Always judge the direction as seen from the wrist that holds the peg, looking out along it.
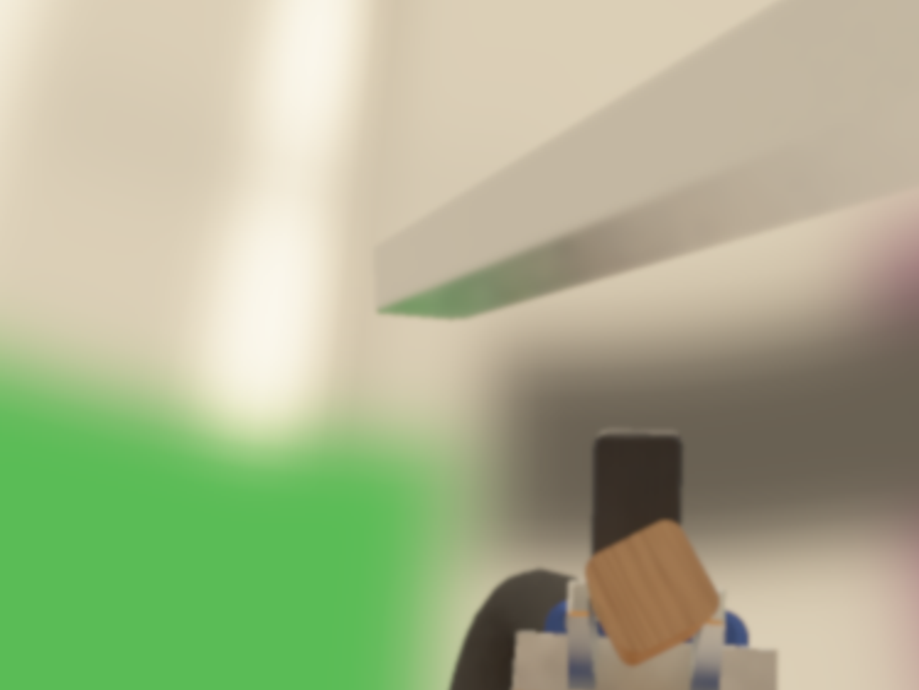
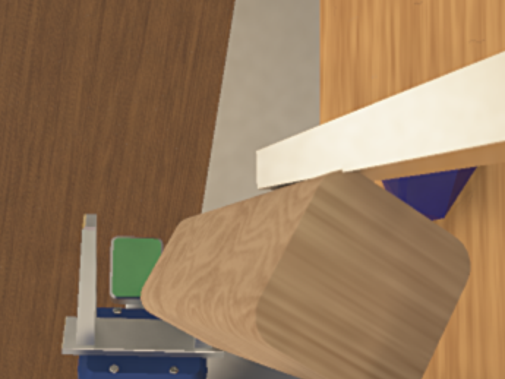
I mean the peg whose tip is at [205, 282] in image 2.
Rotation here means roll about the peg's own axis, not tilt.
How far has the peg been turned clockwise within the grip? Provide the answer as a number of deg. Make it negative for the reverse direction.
31
